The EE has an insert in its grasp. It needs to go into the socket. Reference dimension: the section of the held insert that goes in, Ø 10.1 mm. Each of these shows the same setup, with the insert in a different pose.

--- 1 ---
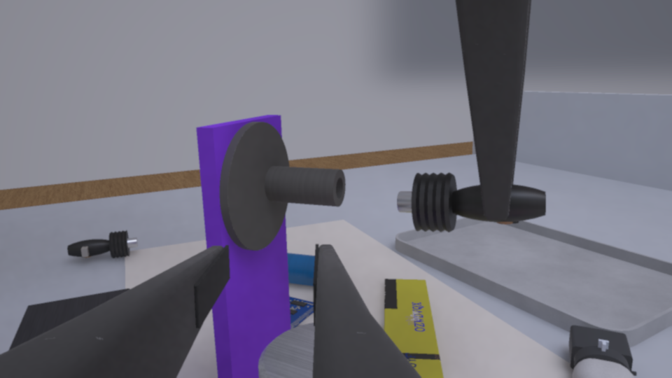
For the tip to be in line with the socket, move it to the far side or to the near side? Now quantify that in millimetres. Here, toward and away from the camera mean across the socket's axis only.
Near side, 1.3 mm
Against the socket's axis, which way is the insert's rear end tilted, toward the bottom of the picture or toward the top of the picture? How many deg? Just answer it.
Up, 3.3°
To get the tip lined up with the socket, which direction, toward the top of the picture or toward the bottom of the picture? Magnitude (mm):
Up, 4.7 mm
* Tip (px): [399, 201]
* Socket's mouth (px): [339, 188]

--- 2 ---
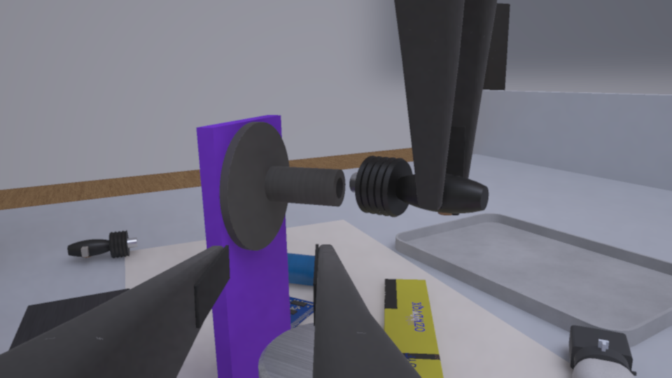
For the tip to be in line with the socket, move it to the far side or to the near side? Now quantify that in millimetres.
Far side, 1.4 mm
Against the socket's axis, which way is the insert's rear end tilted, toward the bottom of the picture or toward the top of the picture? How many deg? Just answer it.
Down, 3.1°
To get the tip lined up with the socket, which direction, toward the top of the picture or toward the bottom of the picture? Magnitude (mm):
Down, 3.1 mm
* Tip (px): [354, 182]
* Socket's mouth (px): [339, 188]

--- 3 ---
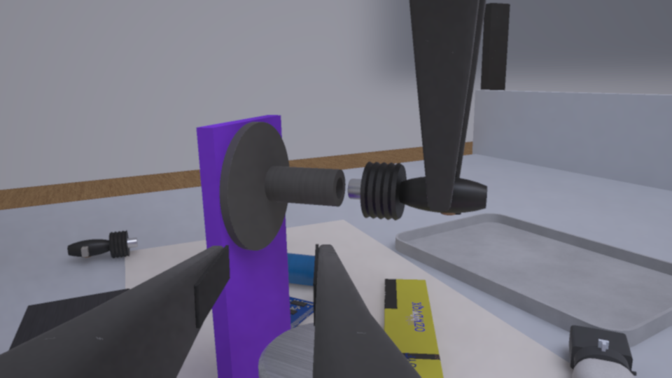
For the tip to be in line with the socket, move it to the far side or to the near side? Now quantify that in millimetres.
0.0 mm
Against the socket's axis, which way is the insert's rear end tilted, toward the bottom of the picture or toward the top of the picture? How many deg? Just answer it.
0.0°
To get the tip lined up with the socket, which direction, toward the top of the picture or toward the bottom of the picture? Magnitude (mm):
0.0 mm
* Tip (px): [350, 188]
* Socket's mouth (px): [339, 188]

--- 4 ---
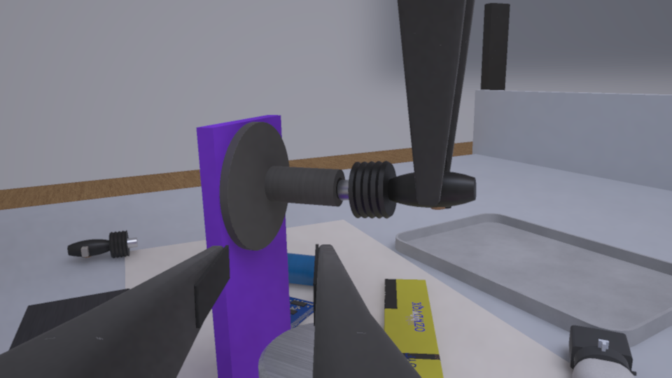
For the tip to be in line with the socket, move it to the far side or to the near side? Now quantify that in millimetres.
Far side, 1.0 mm
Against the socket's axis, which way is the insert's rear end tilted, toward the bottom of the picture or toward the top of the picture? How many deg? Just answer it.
Up, 3.9°
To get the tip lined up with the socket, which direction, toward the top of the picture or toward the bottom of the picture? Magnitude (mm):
Up, 1.0 mm
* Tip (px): [341, 190]
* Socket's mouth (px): [339, 188]

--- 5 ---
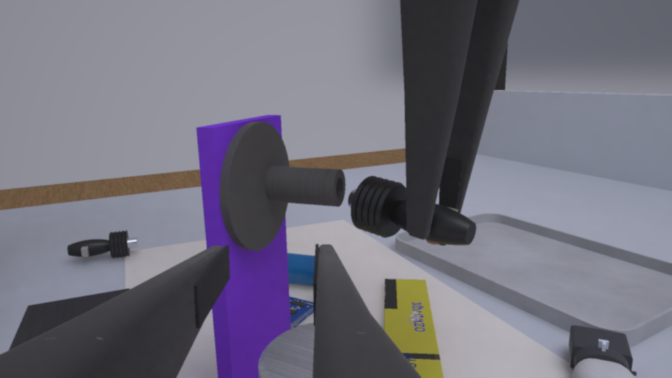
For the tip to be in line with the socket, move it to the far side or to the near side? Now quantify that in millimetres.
Near side, 8.3 mm
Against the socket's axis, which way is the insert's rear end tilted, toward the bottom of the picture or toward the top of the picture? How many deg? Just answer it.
Down, 10.2°
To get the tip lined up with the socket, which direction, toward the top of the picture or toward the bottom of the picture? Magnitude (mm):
Up, 4.8 mm
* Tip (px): [353, 198]
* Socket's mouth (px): [339, 188]

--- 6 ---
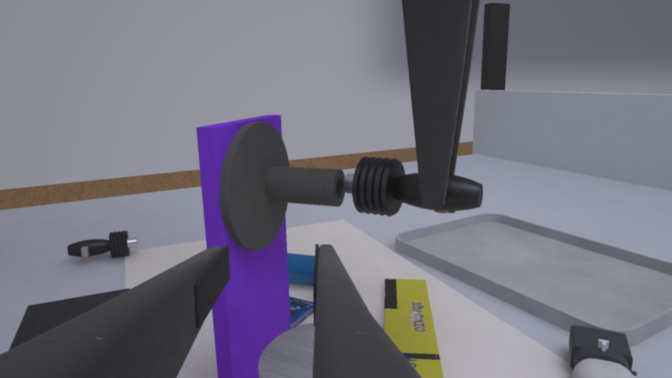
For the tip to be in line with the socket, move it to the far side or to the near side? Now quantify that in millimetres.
Far side, 0.3 mm
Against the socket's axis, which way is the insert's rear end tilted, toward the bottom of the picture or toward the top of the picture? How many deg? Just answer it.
Down, 1.8°
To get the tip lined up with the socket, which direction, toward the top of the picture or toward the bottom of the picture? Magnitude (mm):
Down, 2.6 mm
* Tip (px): [347, 183]
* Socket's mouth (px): [339, 188]

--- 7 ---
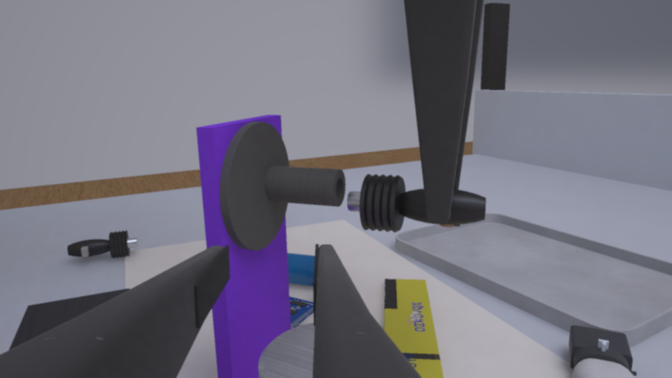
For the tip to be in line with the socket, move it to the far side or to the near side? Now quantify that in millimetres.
Near side, 1.4 mm
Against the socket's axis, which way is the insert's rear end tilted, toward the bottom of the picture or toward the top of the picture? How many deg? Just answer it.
Up, 0.8°
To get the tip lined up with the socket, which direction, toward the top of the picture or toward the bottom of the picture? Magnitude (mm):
Up, 6.1 mm
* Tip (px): [350, 201]
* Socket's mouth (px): [339, 188]
